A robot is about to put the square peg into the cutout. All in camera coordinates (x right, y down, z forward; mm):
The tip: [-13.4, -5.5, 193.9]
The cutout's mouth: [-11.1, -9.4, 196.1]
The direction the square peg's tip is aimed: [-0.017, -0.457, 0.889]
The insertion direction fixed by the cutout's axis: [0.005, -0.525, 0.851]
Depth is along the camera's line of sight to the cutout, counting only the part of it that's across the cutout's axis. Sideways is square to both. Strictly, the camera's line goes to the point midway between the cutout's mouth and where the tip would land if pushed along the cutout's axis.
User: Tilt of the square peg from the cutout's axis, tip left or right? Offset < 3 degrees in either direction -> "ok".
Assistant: ok

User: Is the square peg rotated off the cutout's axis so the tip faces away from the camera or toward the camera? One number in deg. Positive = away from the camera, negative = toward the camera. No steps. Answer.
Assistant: 5

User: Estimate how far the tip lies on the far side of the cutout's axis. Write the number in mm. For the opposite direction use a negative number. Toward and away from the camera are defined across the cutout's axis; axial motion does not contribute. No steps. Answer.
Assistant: 2.5

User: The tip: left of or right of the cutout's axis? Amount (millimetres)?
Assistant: Left, 1.9 mm
